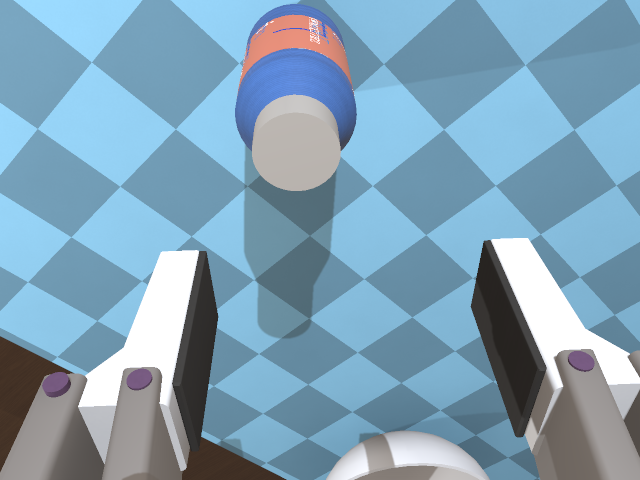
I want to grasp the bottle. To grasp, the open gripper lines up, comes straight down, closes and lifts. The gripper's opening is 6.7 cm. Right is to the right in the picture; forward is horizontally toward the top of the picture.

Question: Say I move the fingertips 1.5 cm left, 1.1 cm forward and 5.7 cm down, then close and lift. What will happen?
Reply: It's held firmly, and lifts cleanly.

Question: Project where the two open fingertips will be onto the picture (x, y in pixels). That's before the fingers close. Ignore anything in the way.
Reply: (182, 140) and (391, 133)

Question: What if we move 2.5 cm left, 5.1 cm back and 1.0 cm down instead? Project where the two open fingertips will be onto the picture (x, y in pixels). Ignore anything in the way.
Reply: (157, 384) and (366, 375)

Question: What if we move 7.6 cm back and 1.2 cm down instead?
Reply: (241, 421) and (431, 413)
